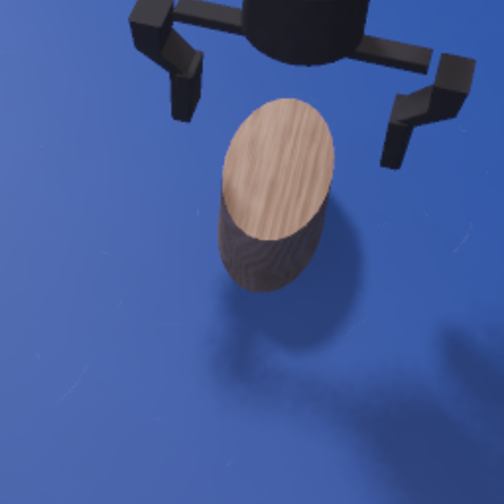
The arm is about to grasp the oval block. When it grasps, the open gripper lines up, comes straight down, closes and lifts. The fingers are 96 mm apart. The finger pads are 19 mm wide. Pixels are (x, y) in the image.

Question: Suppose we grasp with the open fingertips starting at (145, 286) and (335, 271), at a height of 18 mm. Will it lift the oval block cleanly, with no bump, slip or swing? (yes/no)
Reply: no
